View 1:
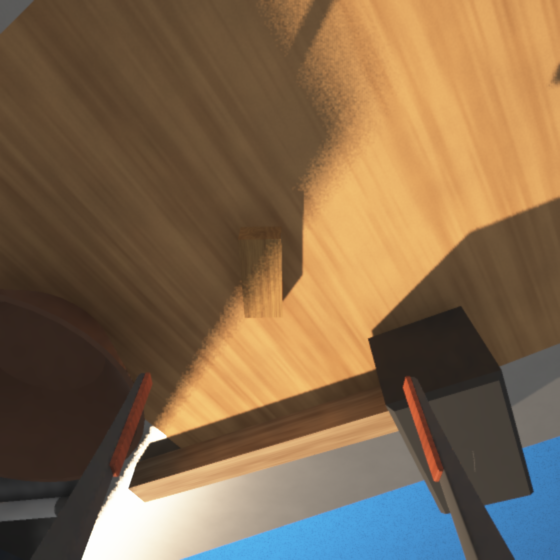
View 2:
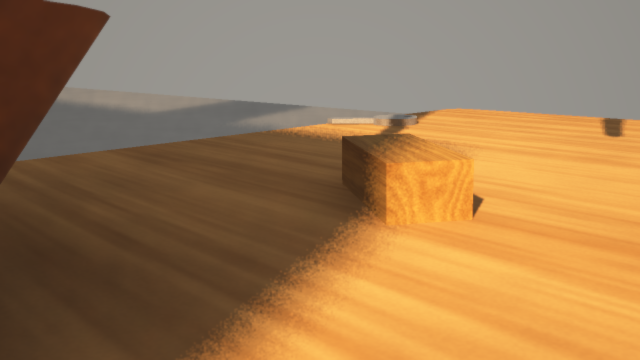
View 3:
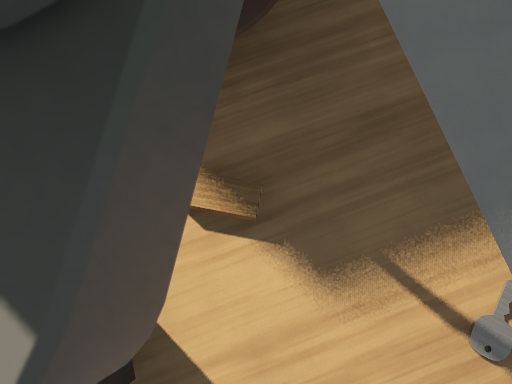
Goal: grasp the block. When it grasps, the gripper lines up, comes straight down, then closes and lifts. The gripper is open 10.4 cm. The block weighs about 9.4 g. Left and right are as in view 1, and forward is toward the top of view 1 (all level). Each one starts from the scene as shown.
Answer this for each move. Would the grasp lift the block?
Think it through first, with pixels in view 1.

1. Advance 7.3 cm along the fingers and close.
Open fingertips: [187, 281] and [371, 284]
Their height above the table: 0.4 cm
Way in: clear.
The fingers overlap it by 1.1 cm from their tips.
Width at the pads: 2.2 cm
Once gripped, the pads press on it about 5° from head-on.
Weight: about 9.4 g
Center of mass: [262, 273], 0.8 cm horizontally from the middle of where it's gripped
The pads can hold that.
Answer: Yes.

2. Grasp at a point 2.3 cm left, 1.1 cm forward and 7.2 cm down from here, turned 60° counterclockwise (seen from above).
Open fingertips: [197, 329] and [286, 188]
Their height above the table: 0.4 cm
Way in: clear.
The fingers overlap it by 1.1 cm from their tips.
They meet a corner or a slope.
That's too steep for friction to hold.
Answer: No.

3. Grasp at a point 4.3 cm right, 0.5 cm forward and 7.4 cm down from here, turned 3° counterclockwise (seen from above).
Open fingertips: [264, 276] and [450, 271]
Their height above the table: 0.2 cm
Way in: a finger hits the block at [260, 293].
Answer: No.
